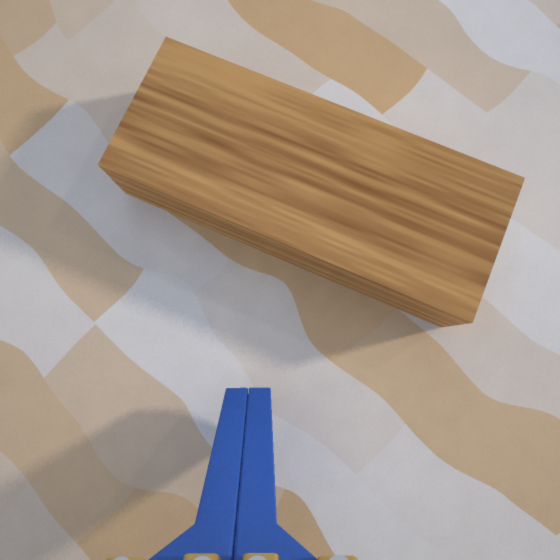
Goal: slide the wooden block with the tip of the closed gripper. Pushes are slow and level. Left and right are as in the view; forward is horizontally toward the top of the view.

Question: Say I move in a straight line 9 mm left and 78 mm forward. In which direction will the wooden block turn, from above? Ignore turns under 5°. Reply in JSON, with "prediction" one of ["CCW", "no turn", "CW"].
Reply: {"prediction": "CW"}

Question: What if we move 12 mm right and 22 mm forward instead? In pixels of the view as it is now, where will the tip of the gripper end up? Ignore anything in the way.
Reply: (290, 334)

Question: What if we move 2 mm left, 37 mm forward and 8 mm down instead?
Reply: (245, 291)

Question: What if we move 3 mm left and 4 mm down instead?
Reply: (239, 408)

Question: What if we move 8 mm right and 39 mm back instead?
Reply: (274, 550)

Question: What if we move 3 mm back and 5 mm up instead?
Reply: (248, 421)
